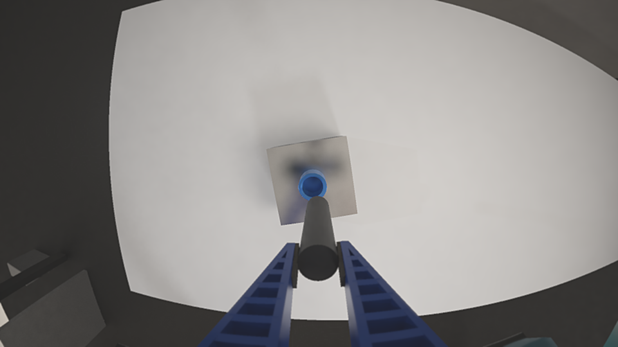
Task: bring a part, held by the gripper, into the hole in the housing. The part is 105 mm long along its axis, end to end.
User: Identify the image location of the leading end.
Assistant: (317, 206)
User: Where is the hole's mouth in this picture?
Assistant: (312, 187)
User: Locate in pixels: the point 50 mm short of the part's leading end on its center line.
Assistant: (317, 225)
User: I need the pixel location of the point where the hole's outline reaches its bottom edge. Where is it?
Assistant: (312, 197)
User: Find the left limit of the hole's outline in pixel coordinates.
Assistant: (302, 187)
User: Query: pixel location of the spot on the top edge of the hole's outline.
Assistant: (312, 176)
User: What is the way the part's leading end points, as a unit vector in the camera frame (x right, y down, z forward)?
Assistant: [0.03, -0.11, 0.99]
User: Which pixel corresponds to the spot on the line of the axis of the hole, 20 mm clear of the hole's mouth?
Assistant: (312, 191)
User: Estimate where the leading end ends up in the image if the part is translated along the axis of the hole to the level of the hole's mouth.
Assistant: (317, 192)
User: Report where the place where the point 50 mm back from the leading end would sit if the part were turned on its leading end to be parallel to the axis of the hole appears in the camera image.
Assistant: (318, 227)
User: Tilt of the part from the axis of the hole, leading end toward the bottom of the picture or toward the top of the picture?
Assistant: Down
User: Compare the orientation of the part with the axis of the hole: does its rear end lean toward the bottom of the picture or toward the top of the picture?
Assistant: Up
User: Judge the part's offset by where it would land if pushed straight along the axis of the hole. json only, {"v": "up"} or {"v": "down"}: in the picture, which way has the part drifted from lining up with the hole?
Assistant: {"v": "down"}
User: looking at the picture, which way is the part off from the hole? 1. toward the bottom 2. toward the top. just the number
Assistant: 1
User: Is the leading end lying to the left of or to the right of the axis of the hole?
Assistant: Right
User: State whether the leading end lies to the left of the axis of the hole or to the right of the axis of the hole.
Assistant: Right
